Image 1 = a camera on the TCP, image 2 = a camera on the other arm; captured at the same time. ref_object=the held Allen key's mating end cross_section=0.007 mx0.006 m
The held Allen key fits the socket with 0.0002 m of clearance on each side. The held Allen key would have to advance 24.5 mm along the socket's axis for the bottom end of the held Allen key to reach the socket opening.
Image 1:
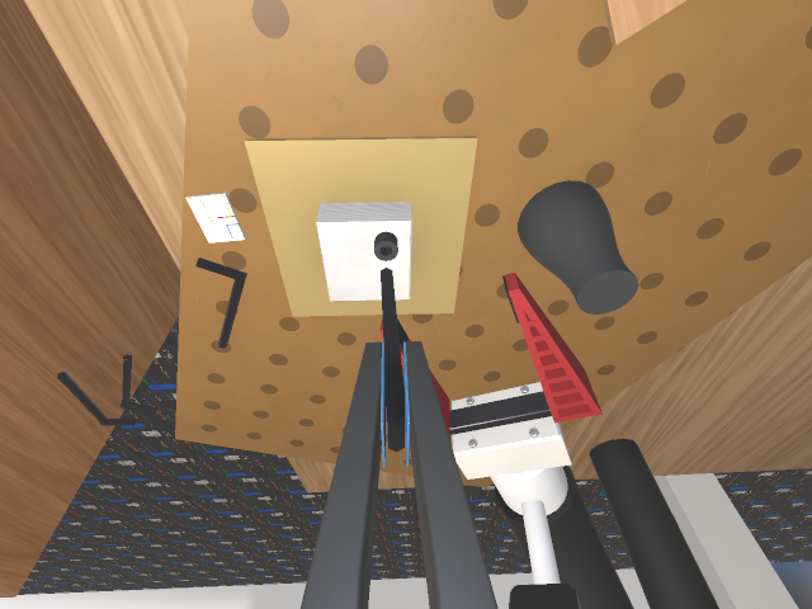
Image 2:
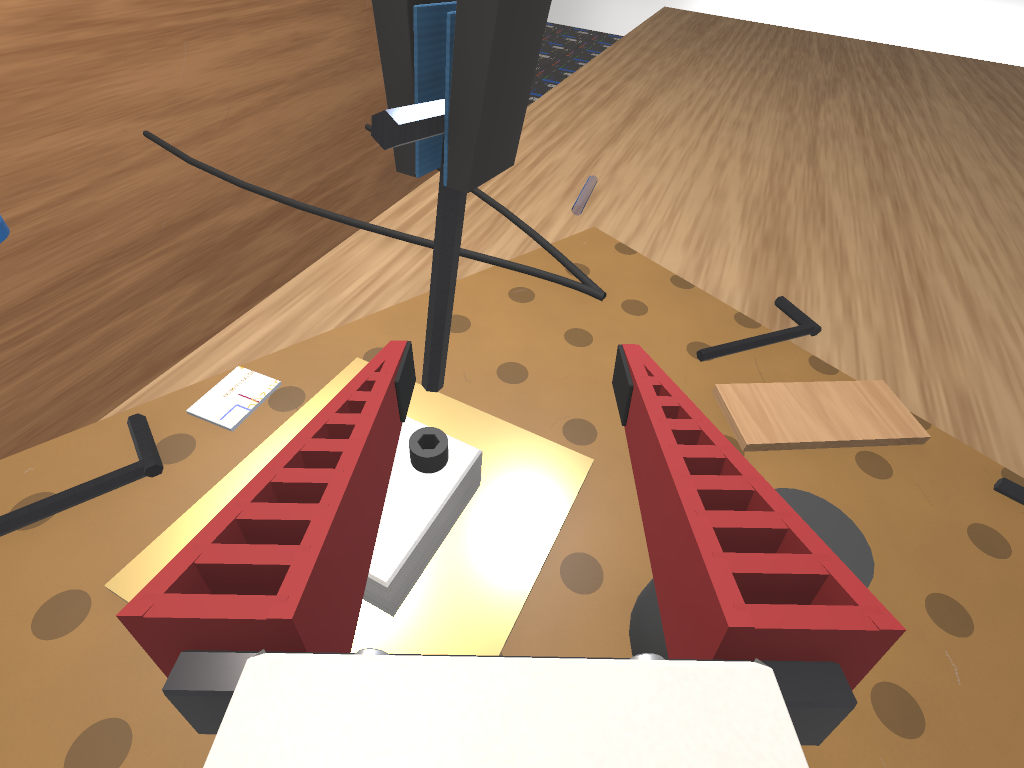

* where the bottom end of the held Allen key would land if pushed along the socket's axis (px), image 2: [434, 435]
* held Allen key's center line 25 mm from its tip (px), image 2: [439, 320]
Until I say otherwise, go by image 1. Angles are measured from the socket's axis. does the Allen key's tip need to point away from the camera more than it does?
no
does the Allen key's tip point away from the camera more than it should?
yes
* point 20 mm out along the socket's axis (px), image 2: [426, 402]
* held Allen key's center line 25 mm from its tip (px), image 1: [388, 300]
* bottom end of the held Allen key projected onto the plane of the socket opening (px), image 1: [386, 246]
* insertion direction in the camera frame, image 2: [-0.08, 0.70, 0.71]
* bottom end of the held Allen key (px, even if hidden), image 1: [386, 273]
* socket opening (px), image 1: [386, 251]
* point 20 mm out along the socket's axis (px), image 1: [386, 273]
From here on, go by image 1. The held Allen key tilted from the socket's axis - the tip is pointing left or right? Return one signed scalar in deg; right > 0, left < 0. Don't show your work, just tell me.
-2
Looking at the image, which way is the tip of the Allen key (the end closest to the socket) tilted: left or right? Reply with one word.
left
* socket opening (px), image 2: [428, 441]
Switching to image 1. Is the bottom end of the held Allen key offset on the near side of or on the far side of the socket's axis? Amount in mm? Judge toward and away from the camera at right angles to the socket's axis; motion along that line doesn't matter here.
3.4 mm to the near side
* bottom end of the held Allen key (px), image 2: [432, 386]
